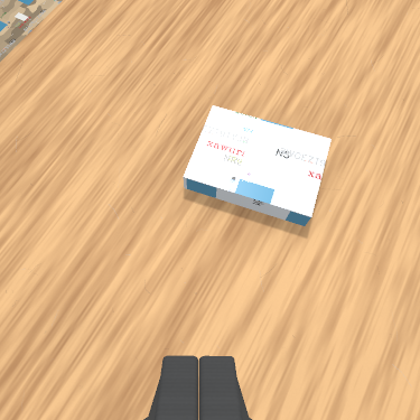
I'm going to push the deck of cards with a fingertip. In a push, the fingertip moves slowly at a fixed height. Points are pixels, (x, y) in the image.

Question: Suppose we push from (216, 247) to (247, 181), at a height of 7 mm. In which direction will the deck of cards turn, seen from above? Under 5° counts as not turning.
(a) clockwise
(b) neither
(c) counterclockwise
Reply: b
